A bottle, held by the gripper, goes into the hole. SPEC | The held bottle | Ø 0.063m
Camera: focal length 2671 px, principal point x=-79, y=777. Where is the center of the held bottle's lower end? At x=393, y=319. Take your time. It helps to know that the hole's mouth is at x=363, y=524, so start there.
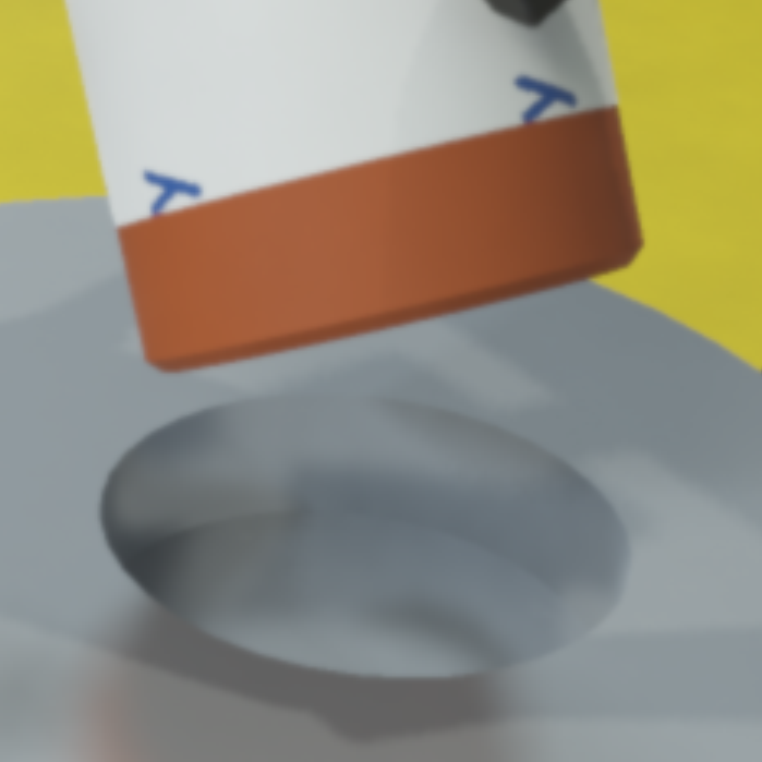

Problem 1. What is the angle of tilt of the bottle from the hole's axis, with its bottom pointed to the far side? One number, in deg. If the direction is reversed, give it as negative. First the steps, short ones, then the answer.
If it were straight, the bottle would be seen about 63° from end-on
It's seen about 88° from end-on
Its tail end leans 88 - 63 = 25° to the far side, so its bottom points to the near side
Answer: -25

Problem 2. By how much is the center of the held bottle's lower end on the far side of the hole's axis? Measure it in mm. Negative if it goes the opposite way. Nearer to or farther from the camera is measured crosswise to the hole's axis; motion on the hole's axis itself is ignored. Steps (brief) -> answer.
Bottom at x=393, y=319, hole at x=363, y=524
Gap along the axis ≈ 31.2 mm
Pushed straight in, it lands at x=361, y=529
Its miss has a component of 5.8 px to the near side
Scale that way ≈ 3.93 px/mm
Offset = 5.8 / 3.93 = 1.5 mm
Answer: -1.5

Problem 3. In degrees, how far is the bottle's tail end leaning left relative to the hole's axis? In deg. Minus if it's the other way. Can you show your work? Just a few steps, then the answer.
Bottom at x=393, y=319
30 mm back along its center line: x=344, y=81
If it were straight, that would be at x=427, y=93
The difference has a component of 85.8 px left
At about 8.3 px/mm, that's 85.8 / 8.3 = 10.3 mm
Its tail end leans asin(10.3 / 30) = 20° that way, so its bottom points right
Answer: 20
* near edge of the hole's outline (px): x=341, y=672
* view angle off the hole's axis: 59°
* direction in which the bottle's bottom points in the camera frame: [0.23, 0.96, 0.16]
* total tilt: 32°
